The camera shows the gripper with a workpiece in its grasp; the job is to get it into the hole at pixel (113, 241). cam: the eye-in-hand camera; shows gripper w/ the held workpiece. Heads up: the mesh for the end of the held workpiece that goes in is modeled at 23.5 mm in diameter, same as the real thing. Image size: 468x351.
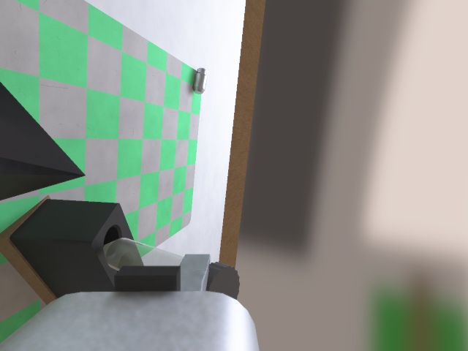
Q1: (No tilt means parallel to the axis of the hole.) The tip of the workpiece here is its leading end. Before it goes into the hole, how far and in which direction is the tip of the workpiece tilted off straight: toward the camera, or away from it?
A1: 29° away from the camera
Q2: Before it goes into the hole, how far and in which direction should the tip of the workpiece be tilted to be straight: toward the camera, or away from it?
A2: 29° toward the camera
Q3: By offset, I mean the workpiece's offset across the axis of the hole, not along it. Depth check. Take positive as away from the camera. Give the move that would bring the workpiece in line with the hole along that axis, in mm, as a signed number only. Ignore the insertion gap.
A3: +13.0
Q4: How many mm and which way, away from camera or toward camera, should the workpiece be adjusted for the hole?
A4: 13.0 mm away from the camera.
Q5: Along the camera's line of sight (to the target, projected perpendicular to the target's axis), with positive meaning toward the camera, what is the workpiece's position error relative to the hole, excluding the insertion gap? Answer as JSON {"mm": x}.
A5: {"mm": 13.0}
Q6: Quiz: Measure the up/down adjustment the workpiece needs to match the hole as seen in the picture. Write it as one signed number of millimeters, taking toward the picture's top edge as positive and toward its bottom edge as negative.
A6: +5.4 mm
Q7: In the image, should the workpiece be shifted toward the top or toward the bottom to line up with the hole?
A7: Toward the top
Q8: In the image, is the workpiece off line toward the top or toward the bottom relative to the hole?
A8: Toward the bottom
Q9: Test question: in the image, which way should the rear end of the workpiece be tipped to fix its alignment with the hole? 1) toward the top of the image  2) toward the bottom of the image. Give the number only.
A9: 1
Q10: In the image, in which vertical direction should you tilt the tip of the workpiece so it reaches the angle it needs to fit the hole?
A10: Down
